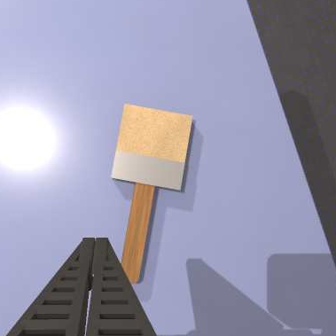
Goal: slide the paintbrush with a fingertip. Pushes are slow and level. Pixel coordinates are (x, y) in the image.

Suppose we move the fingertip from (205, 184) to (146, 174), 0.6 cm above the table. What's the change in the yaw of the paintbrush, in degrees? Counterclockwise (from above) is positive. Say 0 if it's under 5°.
0
